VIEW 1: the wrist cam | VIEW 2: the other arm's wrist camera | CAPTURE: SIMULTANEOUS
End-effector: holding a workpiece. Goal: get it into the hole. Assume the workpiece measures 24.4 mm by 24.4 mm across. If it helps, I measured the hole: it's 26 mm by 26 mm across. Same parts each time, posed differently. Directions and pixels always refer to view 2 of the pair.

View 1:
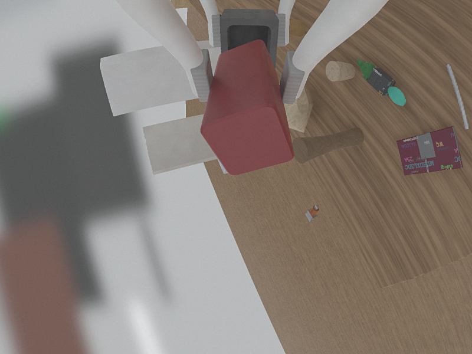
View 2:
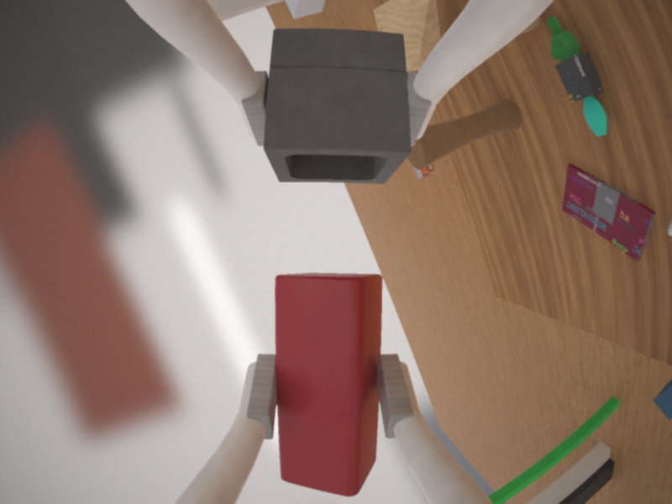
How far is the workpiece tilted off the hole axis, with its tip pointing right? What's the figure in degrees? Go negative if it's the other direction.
0
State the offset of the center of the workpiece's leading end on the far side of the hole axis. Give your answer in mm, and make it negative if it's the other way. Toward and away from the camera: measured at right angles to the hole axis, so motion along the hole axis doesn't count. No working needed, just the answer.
2.1
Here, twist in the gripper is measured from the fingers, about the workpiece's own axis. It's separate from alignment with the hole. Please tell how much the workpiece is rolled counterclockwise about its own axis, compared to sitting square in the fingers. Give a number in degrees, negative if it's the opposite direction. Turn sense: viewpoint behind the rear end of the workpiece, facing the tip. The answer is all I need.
23
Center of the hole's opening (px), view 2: [334, 168]
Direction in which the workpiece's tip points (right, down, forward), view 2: [0.01, -1.00, 0.03]

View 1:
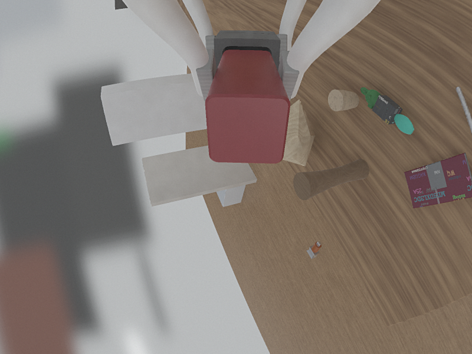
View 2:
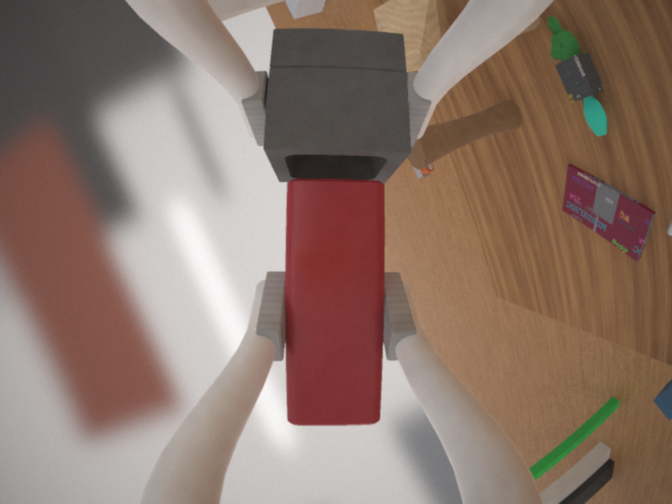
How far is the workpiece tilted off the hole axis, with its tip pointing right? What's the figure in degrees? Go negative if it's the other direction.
0
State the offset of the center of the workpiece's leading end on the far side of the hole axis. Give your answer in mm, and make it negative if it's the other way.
0.0
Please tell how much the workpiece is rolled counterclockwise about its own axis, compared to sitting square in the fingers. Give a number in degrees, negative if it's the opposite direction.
0
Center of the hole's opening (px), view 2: [334, 168]
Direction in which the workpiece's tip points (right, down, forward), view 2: [0.01, -1.00, 0.03]
